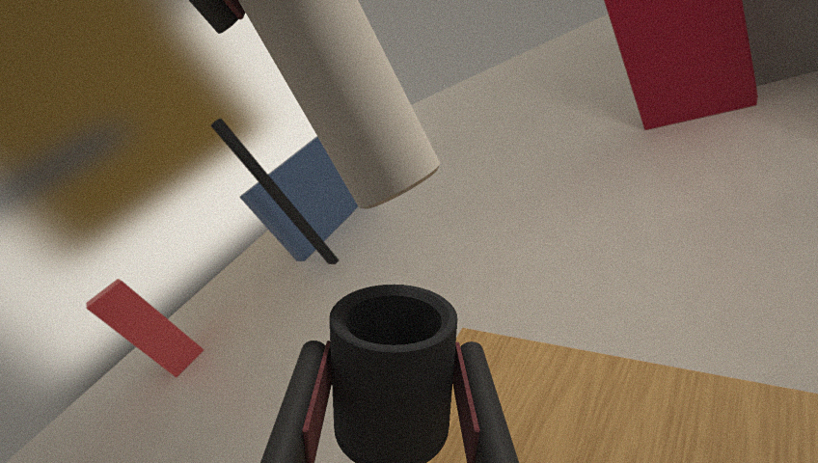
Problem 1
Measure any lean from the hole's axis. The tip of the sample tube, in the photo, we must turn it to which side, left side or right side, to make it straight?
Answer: left
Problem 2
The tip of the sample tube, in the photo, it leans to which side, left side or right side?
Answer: right
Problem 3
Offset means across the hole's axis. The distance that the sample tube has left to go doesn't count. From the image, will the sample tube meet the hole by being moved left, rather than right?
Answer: Yes
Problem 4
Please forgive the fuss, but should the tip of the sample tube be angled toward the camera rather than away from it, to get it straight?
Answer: No
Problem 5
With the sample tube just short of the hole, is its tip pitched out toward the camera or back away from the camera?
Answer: Out toward the camera
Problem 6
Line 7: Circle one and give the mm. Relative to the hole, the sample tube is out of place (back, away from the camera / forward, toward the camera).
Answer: Back, away from the camera, 5 mm
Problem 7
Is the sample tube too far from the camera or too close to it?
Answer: Too far from the camera, by 5 mm.
